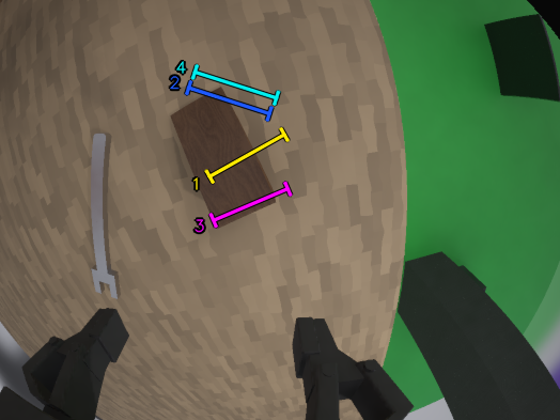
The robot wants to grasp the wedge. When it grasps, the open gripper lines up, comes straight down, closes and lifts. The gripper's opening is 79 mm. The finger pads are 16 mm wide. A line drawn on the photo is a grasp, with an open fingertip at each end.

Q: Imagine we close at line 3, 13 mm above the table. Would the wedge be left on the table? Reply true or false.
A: false
